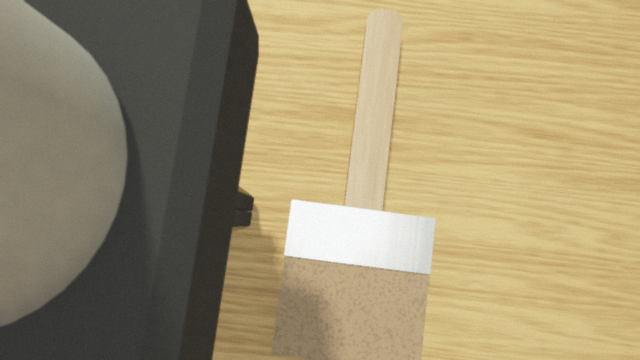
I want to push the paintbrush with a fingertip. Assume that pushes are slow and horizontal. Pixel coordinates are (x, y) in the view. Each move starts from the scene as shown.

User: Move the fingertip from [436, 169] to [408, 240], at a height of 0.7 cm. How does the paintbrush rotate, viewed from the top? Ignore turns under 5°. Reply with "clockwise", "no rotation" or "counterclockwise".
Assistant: clockwise

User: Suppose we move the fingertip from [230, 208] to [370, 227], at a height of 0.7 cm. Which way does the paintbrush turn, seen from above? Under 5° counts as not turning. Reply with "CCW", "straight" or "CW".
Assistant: straight

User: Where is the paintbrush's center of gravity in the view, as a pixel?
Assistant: [360, 224]

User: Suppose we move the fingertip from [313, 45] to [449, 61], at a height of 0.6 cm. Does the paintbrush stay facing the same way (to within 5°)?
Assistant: No.

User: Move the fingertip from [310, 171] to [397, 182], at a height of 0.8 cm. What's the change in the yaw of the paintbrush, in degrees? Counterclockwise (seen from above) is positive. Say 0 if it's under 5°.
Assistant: -25

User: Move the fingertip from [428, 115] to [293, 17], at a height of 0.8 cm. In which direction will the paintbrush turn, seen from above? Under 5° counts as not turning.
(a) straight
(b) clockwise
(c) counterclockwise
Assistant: c

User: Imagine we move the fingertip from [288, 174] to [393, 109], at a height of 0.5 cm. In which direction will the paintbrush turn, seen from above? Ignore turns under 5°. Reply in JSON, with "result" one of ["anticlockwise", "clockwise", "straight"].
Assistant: {"result": "clockwise"}
